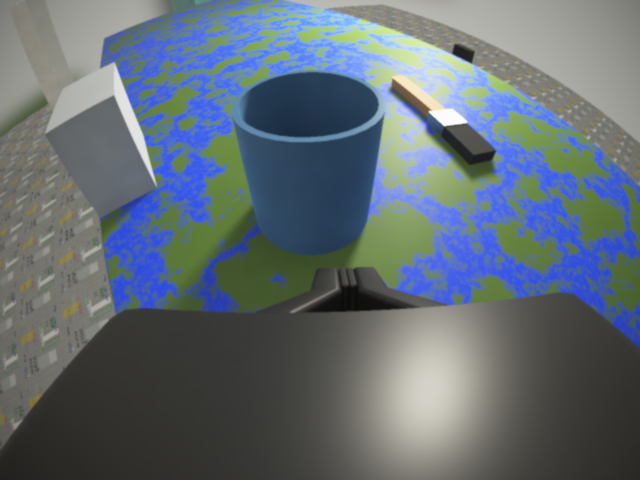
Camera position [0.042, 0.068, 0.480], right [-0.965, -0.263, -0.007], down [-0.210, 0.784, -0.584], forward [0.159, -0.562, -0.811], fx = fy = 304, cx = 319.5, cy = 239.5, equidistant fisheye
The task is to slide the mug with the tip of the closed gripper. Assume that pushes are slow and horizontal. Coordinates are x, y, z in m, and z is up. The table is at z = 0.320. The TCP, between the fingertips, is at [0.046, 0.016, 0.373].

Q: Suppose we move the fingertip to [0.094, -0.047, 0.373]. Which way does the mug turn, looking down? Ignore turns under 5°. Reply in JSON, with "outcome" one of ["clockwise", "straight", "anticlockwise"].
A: {"outcome": "clockwise"}

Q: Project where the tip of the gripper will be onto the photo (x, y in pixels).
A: [283, 168]

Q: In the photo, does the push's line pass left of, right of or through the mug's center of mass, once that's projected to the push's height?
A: Left of it
